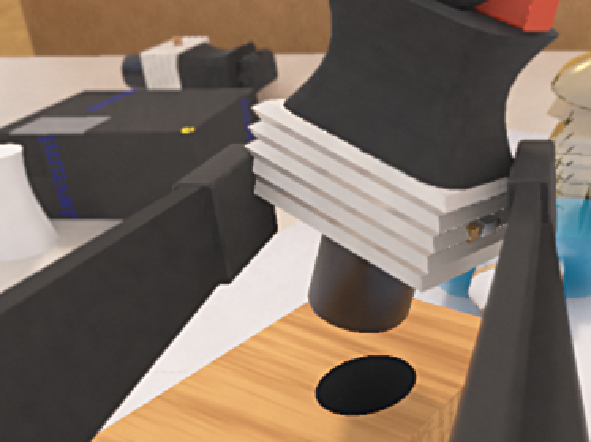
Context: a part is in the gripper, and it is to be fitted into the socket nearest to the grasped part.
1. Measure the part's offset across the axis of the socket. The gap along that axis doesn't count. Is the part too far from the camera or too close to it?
Too far from the camera, by 2.1 mm.

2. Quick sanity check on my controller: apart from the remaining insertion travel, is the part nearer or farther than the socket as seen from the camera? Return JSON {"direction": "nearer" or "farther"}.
{"direction": "farther"}

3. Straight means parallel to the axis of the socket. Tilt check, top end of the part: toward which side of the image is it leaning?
Right

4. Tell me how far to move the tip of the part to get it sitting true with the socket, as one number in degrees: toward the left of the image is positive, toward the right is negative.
-19°

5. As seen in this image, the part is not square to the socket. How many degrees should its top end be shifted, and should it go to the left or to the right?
19 degrees, to the left

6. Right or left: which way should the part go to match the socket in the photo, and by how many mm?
Left, 0.6 mm

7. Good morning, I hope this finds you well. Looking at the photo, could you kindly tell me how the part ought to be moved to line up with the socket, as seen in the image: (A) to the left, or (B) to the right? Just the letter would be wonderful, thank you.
A
